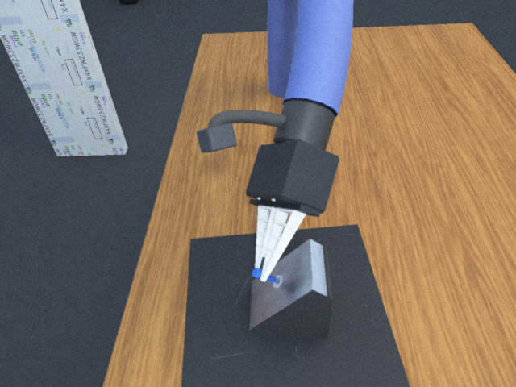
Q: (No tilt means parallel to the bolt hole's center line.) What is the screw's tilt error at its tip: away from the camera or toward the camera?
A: The tip is off by 10° away from the camera.
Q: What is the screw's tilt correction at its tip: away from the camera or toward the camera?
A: The tip needs 10° toward the camera.
